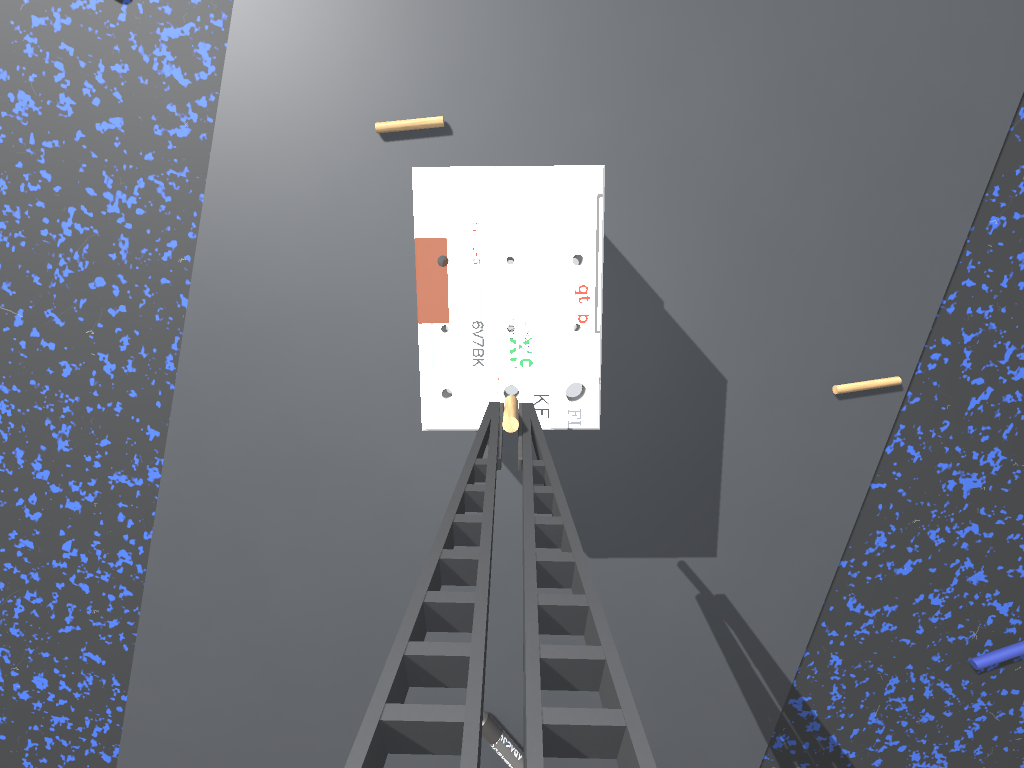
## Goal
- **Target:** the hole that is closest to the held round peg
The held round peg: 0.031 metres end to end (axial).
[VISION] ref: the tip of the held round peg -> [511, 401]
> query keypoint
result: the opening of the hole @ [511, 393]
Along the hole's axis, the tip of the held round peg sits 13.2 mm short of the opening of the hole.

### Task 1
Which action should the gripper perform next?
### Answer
It's lined up and straight, so slide it straight in.
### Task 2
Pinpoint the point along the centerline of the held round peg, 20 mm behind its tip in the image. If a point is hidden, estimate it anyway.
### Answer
[510, 415]
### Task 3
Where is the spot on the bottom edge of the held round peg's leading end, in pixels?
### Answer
[511, 408]
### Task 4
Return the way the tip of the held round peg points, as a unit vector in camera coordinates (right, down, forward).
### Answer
[0.00, -0.16, 0.99]
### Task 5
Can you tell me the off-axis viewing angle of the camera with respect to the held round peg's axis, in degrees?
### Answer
11°
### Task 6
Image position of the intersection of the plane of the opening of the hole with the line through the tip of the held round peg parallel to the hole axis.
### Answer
[511, 394]
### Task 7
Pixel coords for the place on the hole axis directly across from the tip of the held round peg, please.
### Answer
[511, 400]
